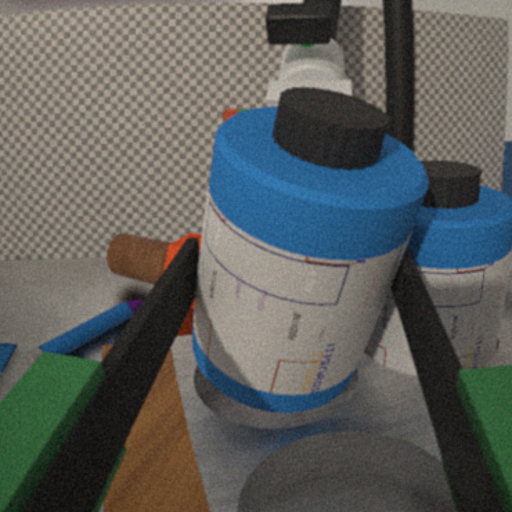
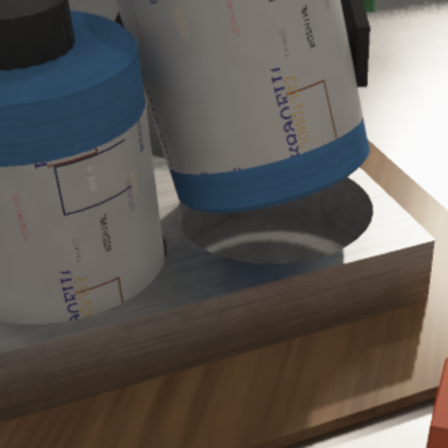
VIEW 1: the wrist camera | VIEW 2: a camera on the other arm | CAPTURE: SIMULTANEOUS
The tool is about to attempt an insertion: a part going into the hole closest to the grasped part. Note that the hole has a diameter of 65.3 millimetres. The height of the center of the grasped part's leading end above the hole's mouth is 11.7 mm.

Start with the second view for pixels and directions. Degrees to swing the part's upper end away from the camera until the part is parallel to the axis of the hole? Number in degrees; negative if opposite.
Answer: -12

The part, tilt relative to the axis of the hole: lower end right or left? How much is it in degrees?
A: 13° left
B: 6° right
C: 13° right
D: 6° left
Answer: C

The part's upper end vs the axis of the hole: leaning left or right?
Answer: left
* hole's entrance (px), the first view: (275, 372)
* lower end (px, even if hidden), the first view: (274, 348)
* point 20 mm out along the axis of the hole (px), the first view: (273, 331)
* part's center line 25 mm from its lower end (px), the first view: (285, 303)
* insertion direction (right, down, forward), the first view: [0.00, 0.98, 0.19]
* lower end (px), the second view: (274, 176)
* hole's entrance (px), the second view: (275, 207)
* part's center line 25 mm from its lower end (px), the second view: (254, 99)
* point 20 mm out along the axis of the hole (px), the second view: (273, 153)
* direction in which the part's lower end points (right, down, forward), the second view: [0.23, 0.87, 0.44]
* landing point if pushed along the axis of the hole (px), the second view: (275, 208)
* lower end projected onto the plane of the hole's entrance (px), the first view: (275, 372)

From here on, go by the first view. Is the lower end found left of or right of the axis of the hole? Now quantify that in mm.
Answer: 0 mm
